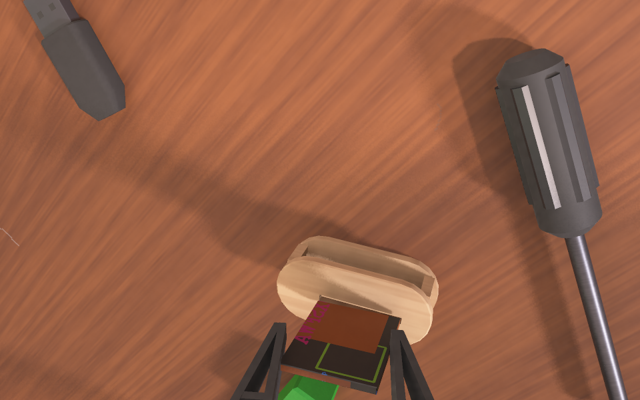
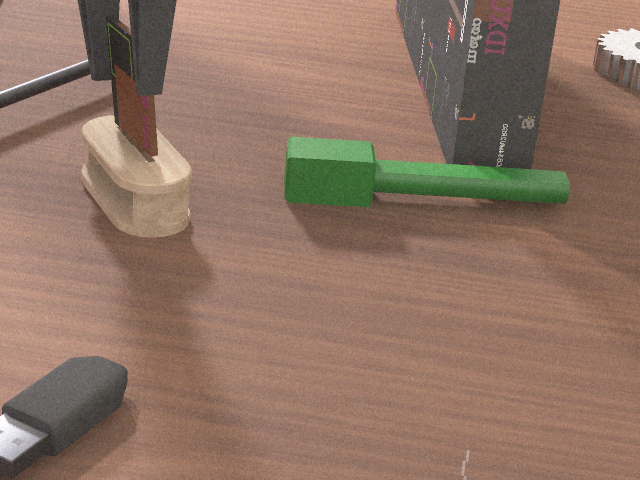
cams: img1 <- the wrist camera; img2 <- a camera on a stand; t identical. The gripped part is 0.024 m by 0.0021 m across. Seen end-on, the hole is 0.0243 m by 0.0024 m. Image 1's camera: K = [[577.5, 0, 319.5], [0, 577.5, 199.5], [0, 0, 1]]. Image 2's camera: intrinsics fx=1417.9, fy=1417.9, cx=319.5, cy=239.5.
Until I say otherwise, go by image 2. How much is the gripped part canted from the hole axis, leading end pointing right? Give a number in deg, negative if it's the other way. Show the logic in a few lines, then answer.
Leading end at x=136, y=139
30 mm back along its center line: x=128, y=37
If it were straight, that would be at x=138, y=35
The difference has a component of 10.2 px left
At about 3.83 px/mm, that's 10.2 / 3.83 = 2.7 mm
Its rear end leans asin(2.7 / 30) = 5° that way, so its leading end points right
=> 5
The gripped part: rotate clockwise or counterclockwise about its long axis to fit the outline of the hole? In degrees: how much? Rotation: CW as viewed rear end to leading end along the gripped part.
4° clockwise
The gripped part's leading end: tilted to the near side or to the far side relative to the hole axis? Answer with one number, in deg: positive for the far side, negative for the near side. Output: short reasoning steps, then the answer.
Leading end at x=136, y=139
30 mm back along its center line: x=128, y=37
If it were straight, that would be at x=138, y=35
The difference has a component of 1.6 px to the near side
At about 1.35 px/mm, that's 1.6 / 1.35 = 1.2 mm
Its rear end leans asin(1.2 / 30) = 2° that way, so its leading end points to the far side
=> 2
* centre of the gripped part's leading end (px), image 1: x=358, y=312
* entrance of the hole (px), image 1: x=359, y=309
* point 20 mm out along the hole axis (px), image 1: x=340, y=353
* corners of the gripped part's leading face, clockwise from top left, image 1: x=318, y=300, x=400, y=317, x=399, y=324, x=317, y=306
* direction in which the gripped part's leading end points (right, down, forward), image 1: [0.29, -0.31, 0.90]
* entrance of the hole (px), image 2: x=135, y=143
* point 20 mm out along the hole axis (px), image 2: x=137, y=75
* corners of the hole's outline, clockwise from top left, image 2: x=116, y=126, x=124, y=125, x=155, y=161, x=147, y=162
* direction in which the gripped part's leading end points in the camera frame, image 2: [0.00, 0.86, 0.52]
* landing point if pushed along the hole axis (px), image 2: x=135, y=143
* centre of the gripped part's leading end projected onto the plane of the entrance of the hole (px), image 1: x=359, y=309
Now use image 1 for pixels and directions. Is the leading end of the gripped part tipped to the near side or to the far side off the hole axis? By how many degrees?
5° to the far side
